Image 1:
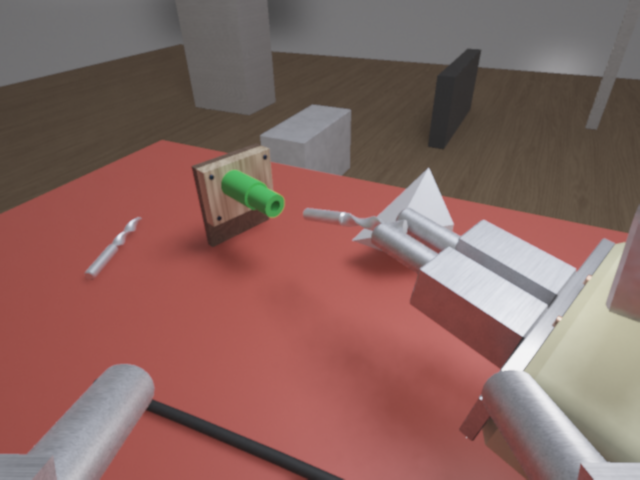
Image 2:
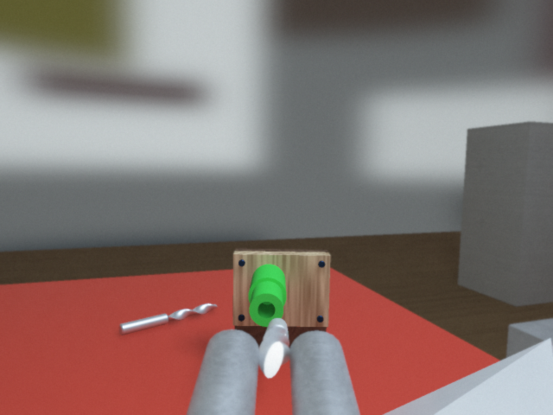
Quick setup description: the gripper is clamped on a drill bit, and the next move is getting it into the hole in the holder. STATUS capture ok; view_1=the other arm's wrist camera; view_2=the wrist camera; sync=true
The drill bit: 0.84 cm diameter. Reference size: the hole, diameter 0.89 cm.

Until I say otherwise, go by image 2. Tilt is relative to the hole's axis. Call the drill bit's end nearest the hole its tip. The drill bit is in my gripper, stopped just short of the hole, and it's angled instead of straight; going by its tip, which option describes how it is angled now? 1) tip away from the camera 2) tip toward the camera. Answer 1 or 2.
1

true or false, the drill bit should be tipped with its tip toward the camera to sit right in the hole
true

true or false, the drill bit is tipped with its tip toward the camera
false

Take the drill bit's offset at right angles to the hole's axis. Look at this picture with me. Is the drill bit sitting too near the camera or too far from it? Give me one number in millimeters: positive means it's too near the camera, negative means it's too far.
+2.1 mm

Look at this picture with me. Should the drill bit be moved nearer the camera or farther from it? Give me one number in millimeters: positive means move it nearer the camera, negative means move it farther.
-2.1 mm

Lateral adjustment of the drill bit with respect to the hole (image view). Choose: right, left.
Left

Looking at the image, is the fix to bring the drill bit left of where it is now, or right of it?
The fix is to bring it left.
